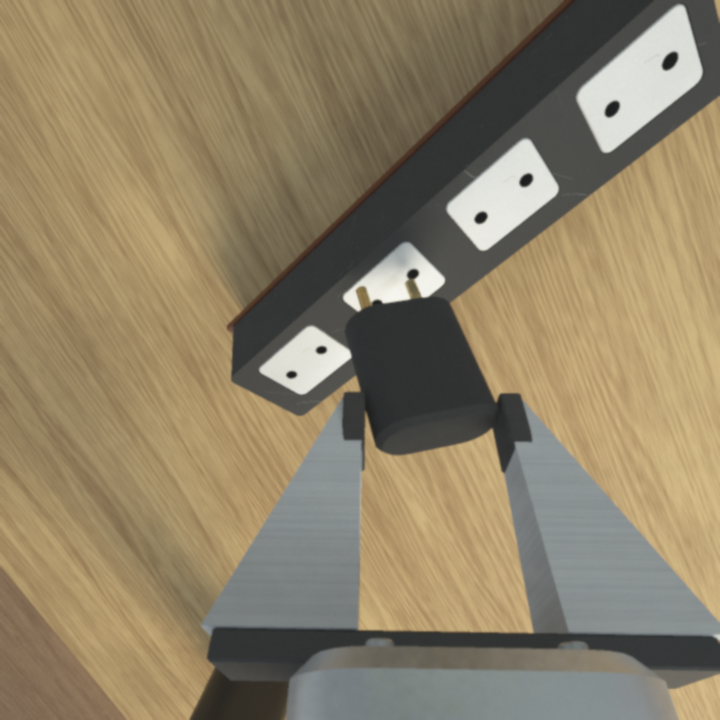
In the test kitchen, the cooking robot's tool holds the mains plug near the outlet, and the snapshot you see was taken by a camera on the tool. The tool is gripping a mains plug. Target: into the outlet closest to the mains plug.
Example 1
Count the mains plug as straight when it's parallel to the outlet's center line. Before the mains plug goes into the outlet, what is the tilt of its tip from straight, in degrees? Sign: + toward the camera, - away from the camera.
+10°

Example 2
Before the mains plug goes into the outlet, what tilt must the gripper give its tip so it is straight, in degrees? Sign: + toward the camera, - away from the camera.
-10°

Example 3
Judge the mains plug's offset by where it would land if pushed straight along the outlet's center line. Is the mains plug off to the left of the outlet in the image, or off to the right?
It's off to the left.

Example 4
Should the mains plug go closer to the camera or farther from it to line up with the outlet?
Farther

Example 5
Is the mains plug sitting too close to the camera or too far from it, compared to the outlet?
Too close

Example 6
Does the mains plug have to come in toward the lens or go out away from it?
out

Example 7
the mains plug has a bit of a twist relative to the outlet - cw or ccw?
cw

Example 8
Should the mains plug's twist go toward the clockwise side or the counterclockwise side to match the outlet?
counterclockwise
